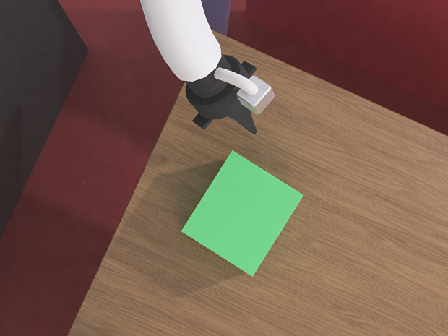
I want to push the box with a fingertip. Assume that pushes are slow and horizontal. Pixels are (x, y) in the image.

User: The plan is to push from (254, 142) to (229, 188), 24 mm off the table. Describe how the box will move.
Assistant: It slides, and turns counterclockwise by about 20° (seen from above).
